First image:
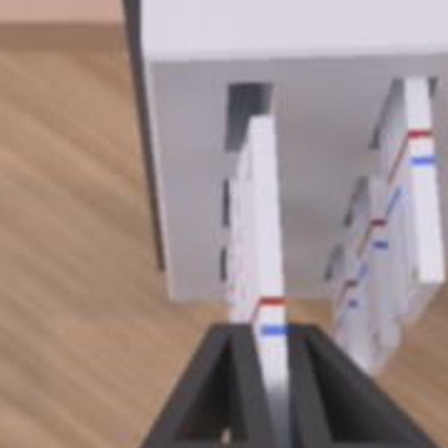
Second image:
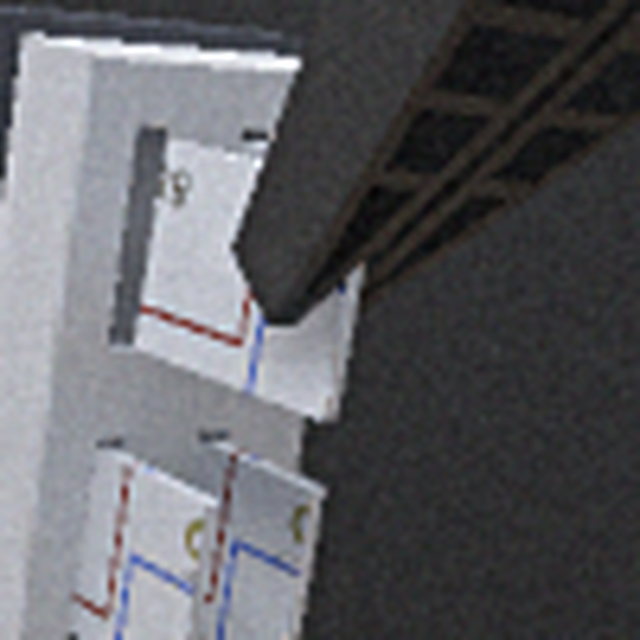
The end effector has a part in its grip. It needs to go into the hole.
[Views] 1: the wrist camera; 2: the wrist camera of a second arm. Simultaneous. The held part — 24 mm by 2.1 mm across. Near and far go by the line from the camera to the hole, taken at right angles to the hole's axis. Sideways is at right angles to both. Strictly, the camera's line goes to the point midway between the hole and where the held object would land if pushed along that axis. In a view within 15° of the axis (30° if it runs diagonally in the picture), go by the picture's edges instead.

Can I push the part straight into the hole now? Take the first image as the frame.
No. Roll the part 3° counterclockwise, as seen from its rear end. Then guide it straight in.
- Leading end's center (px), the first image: (252, 151)
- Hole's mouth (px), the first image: (248, 121)
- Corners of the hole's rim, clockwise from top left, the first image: (228, 83), (274, 82), (265, 154), (225, 155)
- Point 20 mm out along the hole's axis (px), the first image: (257, 315)
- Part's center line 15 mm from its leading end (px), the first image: (259, 296)
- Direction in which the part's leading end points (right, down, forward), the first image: [0.00, -0.93, 0.37]
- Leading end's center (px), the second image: (157, 244)
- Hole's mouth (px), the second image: (138, 239)
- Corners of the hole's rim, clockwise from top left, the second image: (138, 126), (169, 127), (139, 348), (108, 349)
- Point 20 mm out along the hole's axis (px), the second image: (250, 278)
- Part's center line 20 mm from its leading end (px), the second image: (272, 281)
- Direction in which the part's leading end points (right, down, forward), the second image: [-0.59, -0.06, 0.81]
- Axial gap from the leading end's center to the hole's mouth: 3 mm
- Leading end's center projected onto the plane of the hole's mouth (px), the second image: (140, 238)
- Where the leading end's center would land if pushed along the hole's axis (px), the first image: (250, 121)
